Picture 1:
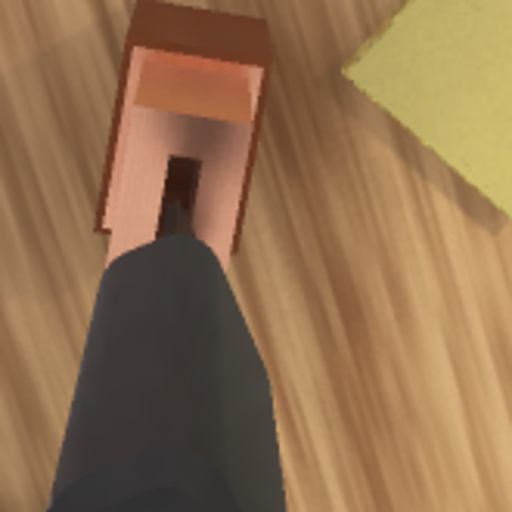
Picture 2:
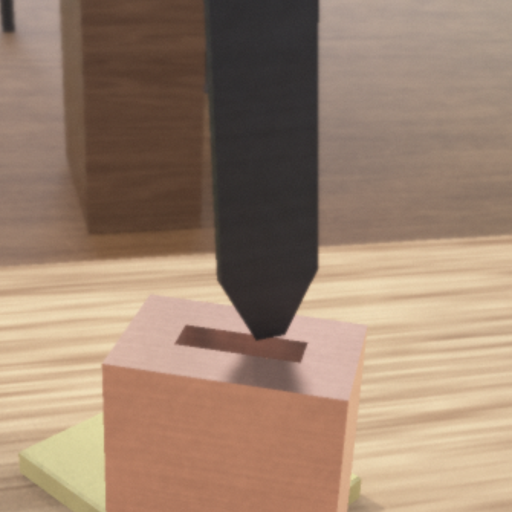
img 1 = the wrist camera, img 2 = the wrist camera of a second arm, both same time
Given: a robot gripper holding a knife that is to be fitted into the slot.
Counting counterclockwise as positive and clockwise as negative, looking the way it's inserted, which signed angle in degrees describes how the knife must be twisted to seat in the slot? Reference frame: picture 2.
-32°

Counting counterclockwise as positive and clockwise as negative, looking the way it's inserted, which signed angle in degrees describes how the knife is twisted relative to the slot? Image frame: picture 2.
32°

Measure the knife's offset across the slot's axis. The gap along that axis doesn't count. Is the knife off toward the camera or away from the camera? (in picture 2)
away from the camera

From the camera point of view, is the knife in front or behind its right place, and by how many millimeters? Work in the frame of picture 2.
Behind, 1.5 mm

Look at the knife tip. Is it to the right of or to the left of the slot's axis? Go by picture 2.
right

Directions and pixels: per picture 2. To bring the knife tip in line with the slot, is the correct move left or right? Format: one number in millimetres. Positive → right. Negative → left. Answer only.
-3.2

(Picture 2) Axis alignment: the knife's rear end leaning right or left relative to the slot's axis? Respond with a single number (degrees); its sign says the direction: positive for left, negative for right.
4

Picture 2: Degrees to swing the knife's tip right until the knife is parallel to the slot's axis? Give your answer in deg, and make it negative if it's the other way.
-4

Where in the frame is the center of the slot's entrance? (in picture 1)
(177, 205)

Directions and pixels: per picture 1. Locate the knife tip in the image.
(188, 226)

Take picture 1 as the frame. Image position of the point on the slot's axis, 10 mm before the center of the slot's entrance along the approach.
(175, 226)

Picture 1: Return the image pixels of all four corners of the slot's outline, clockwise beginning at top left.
(169, 154), (202, 159), (185, 255), (152, 250)

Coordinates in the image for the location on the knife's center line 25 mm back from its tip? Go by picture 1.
(187, 272)

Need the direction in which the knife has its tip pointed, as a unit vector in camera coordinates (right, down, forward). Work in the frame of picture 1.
[-0.04, -0.10, 0.99]

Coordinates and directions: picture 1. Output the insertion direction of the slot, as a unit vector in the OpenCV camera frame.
[-0.03, -0.17, 0.98]

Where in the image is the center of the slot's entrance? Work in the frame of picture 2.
(241, 343)

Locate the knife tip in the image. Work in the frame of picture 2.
(269, 336)

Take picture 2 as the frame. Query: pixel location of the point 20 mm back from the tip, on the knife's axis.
(266, 174)

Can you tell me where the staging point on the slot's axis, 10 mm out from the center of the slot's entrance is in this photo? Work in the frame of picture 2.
(245, 265)

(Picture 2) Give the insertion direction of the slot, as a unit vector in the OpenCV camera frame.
[-0.08, 0.88, 0.47]

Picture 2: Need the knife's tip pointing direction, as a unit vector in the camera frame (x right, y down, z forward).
[0.00, 0.89, 0.46]

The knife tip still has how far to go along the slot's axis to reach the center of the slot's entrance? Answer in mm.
0.3 mm

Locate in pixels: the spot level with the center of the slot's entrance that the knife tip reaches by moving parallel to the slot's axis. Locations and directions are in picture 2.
(269, 338)

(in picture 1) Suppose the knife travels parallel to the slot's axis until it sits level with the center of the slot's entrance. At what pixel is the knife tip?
(188, 226)

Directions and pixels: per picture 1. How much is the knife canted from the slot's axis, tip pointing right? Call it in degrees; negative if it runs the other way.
0
